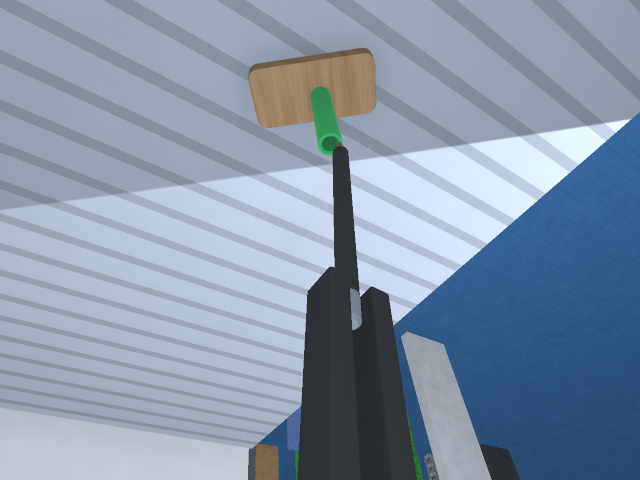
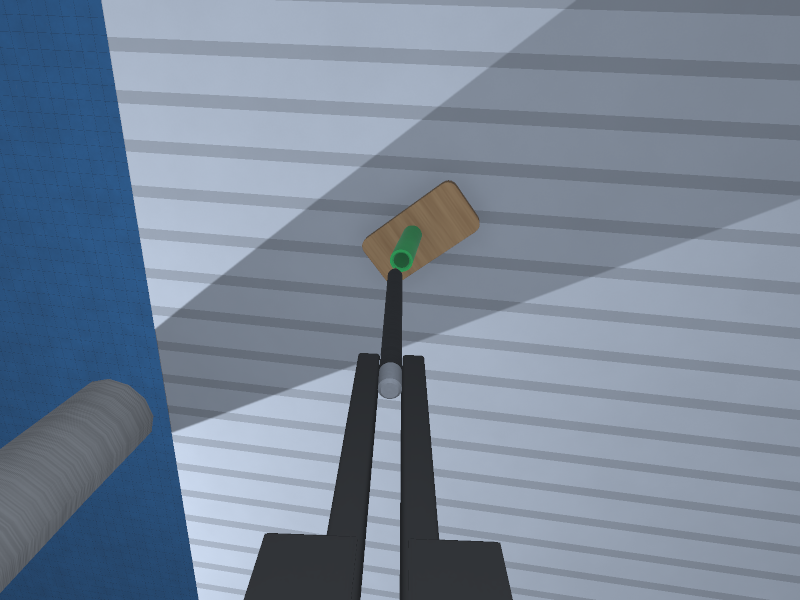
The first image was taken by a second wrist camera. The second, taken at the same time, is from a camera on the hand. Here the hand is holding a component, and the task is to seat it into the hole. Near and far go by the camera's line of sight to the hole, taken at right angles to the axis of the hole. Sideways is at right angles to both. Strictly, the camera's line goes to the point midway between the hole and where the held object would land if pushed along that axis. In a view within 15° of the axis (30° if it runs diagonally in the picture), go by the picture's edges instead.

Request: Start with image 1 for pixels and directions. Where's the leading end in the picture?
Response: (339, 142)
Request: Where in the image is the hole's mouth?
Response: (330, 144)
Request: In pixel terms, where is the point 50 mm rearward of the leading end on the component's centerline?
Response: (342, 198)
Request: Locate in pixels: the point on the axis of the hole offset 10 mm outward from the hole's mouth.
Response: (332, 155)
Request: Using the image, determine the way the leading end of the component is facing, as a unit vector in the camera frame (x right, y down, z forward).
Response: [0.02, -0.62, 0.79]
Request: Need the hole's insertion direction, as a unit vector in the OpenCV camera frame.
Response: [-0.09, -0.67, 0.74]
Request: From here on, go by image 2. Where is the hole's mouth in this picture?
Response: (401, 260)
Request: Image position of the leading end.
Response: (395, 268)
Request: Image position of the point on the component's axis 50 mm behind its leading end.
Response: (393, 306)
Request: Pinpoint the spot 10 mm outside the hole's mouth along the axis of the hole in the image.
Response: (398, 266)
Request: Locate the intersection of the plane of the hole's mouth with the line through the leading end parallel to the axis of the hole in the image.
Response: (395, 267)
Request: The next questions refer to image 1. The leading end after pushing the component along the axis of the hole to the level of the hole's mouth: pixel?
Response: (339, 140)
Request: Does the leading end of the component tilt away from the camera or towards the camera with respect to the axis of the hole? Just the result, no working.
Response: away
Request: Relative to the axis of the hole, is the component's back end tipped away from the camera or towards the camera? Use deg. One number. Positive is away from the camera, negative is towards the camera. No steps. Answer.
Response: -5
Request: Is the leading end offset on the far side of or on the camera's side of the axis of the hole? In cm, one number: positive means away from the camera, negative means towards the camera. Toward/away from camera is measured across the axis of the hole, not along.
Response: -0.08
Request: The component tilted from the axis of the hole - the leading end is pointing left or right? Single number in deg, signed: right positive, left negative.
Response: 5
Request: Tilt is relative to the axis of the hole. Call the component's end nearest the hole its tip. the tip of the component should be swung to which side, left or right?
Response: left
